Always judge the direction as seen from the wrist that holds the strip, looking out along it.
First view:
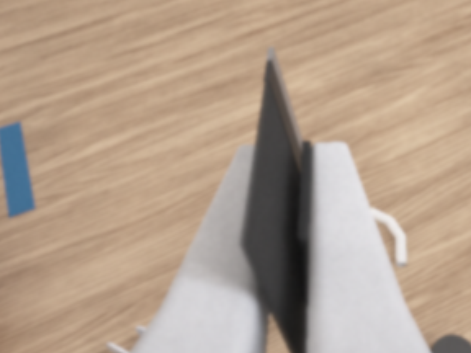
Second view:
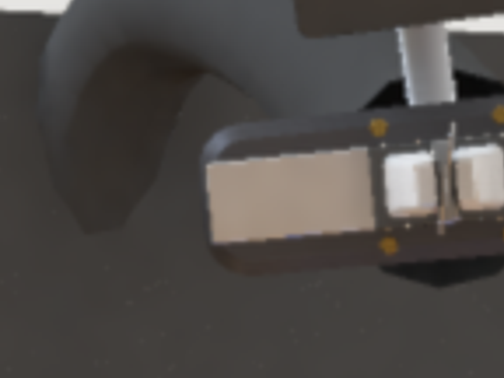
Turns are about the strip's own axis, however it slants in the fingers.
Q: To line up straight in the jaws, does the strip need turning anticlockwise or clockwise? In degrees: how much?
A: 12 degrees clockwise

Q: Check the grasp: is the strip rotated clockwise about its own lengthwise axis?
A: no
